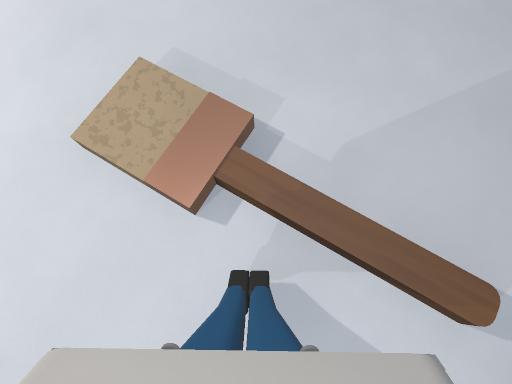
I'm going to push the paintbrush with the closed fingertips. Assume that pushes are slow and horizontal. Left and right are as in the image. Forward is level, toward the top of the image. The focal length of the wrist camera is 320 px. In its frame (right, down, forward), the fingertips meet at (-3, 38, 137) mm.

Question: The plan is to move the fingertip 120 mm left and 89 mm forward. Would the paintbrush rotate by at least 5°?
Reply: No.

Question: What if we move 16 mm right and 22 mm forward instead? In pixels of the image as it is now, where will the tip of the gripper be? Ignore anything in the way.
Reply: (286, 229)

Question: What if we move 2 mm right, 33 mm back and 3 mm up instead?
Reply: (253, 368)

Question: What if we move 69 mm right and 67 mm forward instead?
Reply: (391, 138)

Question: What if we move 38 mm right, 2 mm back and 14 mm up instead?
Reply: (347, 284)

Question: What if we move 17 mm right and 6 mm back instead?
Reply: (290, 295)
